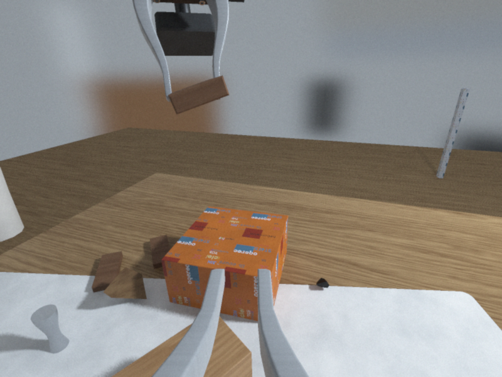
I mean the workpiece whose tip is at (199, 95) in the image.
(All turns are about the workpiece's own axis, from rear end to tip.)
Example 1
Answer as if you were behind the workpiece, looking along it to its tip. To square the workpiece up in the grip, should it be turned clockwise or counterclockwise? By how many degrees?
Counterclockwise, 17°
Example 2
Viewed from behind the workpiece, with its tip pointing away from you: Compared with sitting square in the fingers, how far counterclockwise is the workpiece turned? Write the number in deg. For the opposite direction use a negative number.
-17
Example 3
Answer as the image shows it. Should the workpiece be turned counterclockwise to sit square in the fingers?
No
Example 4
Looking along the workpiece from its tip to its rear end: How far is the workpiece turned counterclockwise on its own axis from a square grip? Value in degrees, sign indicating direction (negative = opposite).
17
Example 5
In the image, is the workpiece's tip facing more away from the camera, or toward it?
Toward
